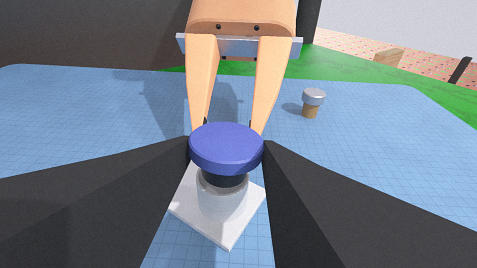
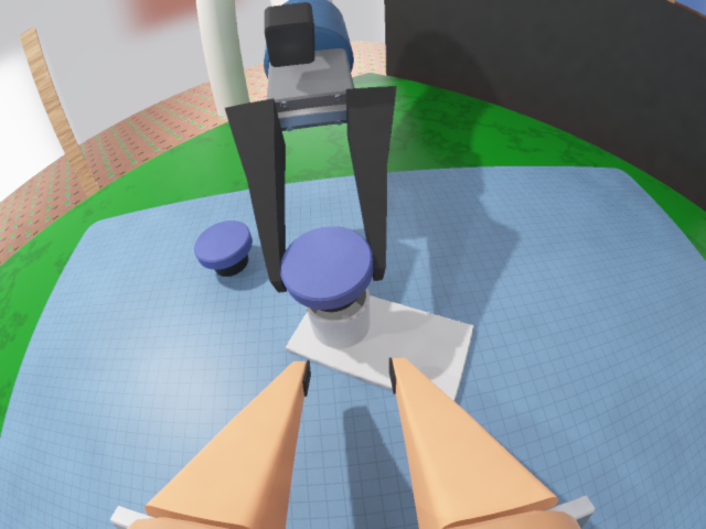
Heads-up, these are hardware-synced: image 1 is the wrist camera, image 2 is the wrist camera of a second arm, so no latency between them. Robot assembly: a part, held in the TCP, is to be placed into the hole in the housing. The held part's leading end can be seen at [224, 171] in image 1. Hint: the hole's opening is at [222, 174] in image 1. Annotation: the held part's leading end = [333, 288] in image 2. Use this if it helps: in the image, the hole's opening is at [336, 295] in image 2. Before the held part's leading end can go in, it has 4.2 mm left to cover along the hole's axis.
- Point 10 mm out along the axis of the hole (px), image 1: [222, 163]
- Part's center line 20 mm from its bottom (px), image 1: [226, 145]
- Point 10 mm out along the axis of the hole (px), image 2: [334, 283]
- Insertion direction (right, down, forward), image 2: [0.06, 0.68, 0.73]
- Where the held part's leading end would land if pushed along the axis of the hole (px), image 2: [334, 293]
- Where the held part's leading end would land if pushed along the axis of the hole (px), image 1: [224, 176]
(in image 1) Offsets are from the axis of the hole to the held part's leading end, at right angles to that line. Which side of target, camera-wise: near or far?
Near.
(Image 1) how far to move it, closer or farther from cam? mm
farther, 1.4 mm
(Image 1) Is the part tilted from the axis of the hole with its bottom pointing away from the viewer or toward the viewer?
Toward
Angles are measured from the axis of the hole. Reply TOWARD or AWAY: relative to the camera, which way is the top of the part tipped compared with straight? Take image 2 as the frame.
TOWARD
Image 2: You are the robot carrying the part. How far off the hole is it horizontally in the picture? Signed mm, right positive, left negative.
-0.9 mm
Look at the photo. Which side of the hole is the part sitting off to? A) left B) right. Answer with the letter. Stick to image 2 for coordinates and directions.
A
